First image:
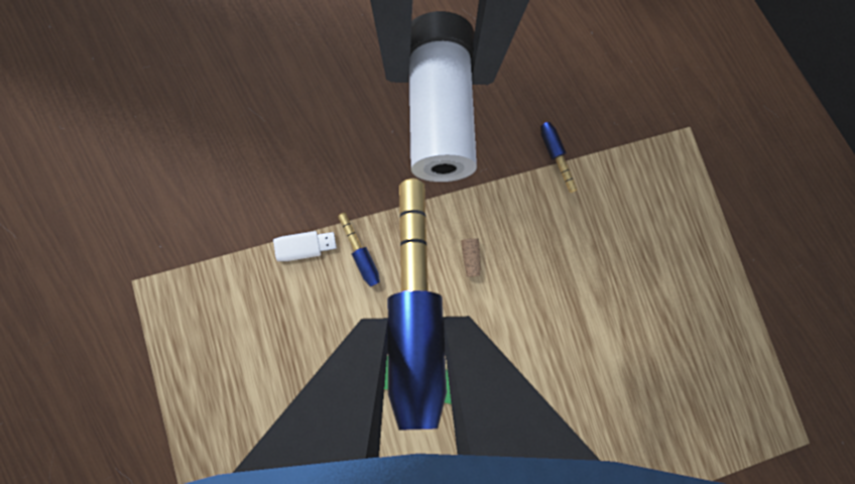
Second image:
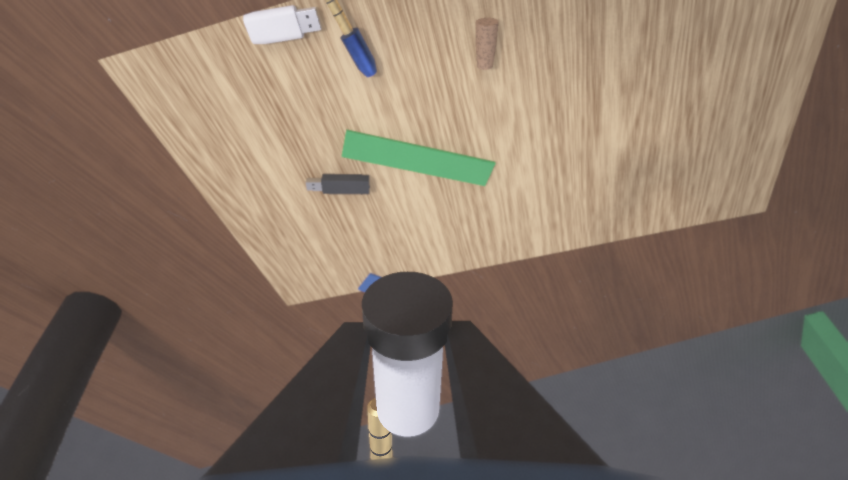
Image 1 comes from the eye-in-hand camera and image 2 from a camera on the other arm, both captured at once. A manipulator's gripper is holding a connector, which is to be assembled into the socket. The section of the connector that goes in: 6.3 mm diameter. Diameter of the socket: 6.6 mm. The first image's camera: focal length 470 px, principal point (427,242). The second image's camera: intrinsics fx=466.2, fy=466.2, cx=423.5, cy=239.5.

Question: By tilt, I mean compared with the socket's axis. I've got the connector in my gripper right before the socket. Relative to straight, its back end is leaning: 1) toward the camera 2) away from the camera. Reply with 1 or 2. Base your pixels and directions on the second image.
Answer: 1

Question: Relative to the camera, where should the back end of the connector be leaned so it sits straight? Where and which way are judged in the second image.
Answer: Away from the camera

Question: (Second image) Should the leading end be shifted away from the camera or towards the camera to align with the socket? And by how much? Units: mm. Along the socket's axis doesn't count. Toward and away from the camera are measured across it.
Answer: 3 mm towards

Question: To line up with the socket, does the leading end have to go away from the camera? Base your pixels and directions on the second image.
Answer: No
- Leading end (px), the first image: (411,183)
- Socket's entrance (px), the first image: (443,168)
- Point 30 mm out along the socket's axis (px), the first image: (448,288)
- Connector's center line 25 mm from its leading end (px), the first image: (414,277)
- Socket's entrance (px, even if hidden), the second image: (408,407)
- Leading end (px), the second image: (378,404)
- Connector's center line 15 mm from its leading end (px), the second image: (380,440)
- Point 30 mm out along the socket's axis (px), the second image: (408,465)
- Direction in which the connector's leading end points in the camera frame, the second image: [0.01, -0.87, -0.50]
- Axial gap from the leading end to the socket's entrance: 3 mm
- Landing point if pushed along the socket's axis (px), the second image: (378,398)
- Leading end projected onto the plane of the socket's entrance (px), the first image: (411,173)

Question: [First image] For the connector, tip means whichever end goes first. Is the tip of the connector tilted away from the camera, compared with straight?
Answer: Yes
